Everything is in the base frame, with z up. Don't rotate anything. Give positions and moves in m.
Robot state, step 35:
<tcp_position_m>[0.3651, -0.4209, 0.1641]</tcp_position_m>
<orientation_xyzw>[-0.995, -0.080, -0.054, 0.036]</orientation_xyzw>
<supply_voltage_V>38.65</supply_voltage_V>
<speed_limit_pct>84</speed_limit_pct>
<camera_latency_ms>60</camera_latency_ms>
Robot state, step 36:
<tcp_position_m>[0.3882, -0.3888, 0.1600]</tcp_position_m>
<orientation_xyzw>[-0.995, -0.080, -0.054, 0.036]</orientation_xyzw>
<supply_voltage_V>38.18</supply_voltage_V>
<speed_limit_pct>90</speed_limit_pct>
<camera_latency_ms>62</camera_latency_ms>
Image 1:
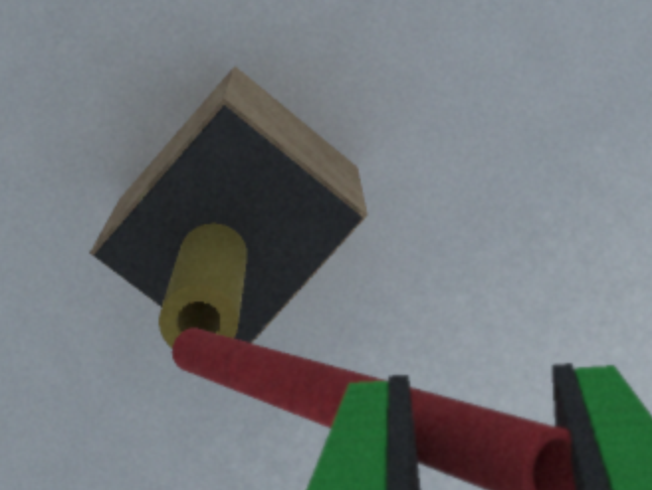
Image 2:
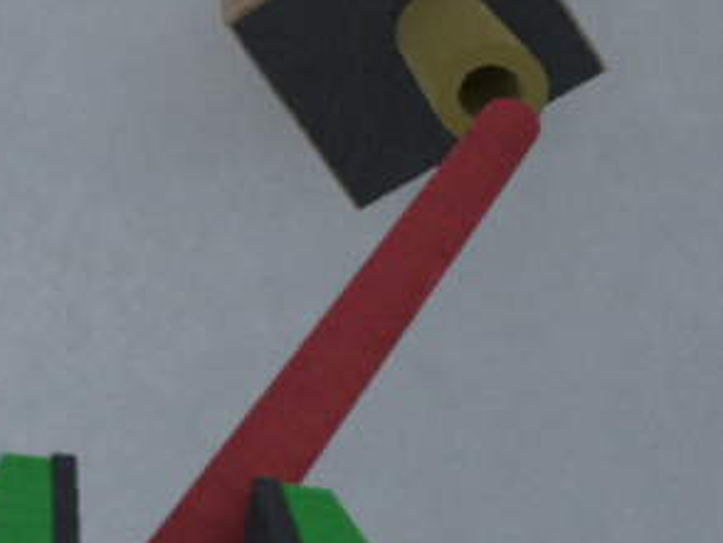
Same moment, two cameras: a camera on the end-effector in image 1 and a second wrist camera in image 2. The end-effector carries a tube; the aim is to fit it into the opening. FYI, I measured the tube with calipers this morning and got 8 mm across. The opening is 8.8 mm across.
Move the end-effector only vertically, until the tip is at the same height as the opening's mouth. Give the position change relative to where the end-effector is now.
[0.0000, 0.0000, -0.0121]

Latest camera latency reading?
62 ms

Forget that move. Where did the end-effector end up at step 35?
[0.3651, -0.4209, 0.1641]
